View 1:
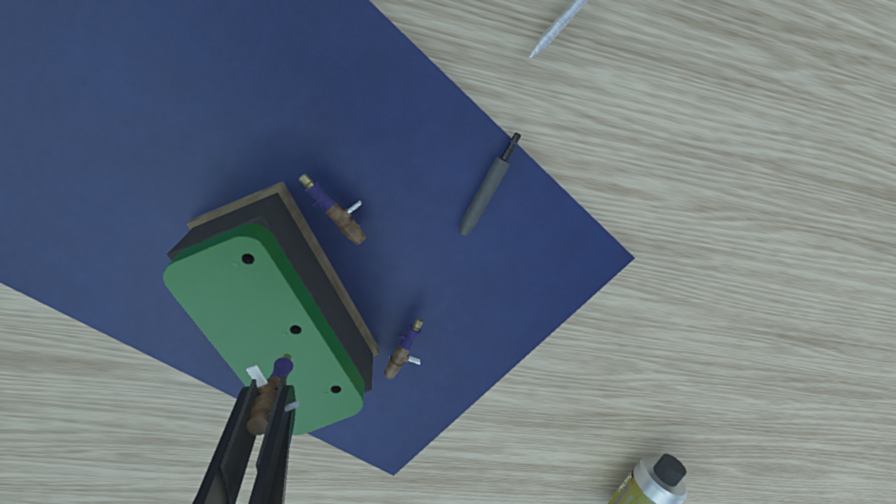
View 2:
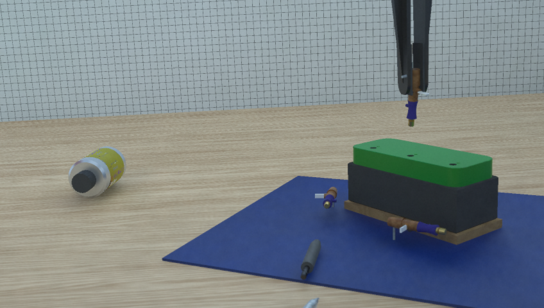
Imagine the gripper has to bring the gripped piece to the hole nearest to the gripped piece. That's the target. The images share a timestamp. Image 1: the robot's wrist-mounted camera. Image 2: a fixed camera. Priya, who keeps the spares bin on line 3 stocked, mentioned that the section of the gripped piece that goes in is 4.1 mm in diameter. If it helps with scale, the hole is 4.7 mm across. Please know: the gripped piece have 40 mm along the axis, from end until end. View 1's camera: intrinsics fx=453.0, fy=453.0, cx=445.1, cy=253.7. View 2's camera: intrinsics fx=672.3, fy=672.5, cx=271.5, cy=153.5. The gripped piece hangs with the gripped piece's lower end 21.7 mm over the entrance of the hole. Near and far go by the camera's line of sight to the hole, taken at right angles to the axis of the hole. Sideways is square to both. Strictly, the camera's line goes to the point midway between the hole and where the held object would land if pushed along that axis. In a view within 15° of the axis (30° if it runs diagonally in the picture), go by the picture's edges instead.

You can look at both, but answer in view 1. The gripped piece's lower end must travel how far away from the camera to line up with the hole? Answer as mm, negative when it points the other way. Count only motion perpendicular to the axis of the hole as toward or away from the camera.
3

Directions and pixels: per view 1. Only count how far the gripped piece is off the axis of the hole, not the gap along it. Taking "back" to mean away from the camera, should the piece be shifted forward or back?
back

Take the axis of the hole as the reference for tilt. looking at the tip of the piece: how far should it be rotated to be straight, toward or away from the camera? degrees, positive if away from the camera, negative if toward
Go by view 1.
-8.6°

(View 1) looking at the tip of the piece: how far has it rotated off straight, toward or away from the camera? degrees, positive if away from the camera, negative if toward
+8.6°

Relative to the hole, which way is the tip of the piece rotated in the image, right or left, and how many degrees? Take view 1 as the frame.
Right, 3.2 degrees

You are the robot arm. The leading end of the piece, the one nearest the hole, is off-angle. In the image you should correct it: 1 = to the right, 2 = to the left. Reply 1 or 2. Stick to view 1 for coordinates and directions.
2

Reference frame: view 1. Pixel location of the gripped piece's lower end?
[287, 357]

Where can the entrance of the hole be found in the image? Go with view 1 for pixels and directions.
[295, 329]

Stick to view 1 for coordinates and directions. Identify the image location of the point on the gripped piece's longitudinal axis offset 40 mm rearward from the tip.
[257, 426]

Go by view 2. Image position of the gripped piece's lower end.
[411, 125]

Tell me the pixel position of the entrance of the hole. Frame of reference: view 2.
[410, 155]

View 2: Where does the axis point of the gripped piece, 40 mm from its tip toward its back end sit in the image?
[415, 69]

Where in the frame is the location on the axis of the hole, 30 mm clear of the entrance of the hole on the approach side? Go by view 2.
[410, 113]

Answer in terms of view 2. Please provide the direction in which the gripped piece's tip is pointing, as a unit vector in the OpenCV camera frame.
[0.01, 0.93, 0.37]

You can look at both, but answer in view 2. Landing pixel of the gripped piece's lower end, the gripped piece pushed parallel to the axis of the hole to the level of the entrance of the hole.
[411, 156]

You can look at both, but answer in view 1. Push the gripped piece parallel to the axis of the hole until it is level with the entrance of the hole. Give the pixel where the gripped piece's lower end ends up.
[297, 324]

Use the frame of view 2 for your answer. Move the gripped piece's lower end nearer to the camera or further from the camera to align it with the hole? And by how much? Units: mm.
Further, 3 mm

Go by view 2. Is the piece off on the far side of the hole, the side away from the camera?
No
